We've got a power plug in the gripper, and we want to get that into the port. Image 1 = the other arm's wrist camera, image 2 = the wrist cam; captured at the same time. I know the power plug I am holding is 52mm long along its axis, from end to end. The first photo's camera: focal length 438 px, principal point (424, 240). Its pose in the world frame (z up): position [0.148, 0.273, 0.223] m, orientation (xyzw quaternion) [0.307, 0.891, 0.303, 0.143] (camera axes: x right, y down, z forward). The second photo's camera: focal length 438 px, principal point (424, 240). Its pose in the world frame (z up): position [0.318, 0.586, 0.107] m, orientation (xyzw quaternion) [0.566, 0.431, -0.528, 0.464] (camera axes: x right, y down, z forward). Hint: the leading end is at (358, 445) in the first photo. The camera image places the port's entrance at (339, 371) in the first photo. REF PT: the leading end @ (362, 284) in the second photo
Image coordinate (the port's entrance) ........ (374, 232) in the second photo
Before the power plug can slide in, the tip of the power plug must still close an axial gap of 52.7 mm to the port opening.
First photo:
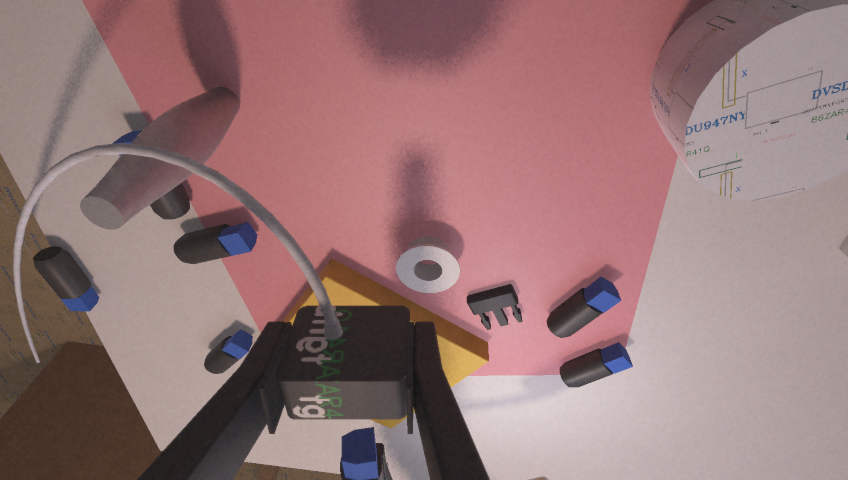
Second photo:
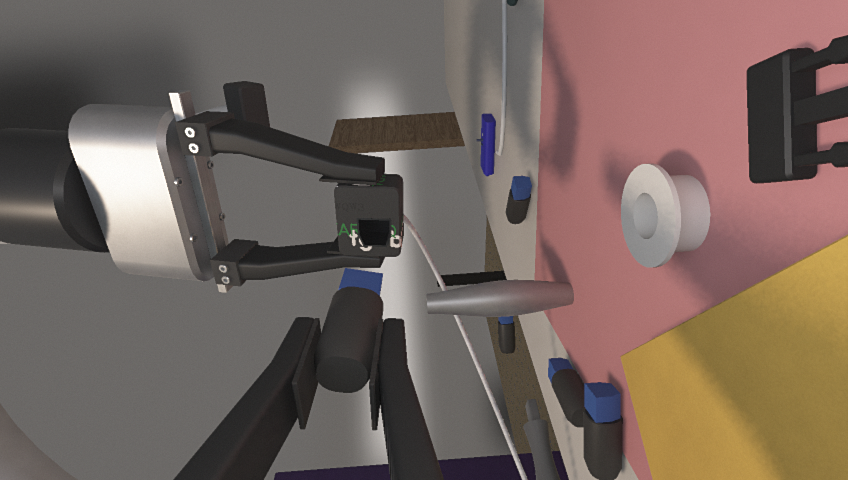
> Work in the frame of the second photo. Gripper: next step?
Swing the power plug's back end 2.1 degrees left, pivoting on its leading end. Twist it 8.9 degrees counterclockwise, as seen from its back end. Shift the power plug 1.8 mm left and 2.7 mm away from the camera. Then slide it straight in.
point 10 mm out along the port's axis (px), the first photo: (342, 389)
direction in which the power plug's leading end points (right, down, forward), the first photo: [0.00, -0.81, -0.59]
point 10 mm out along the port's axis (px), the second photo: (371, 241)
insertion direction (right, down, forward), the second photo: [0.04, -0.47, 0.88]
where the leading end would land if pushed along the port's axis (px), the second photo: (379, 229)
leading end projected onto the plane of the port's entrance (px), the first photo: (346, 366)
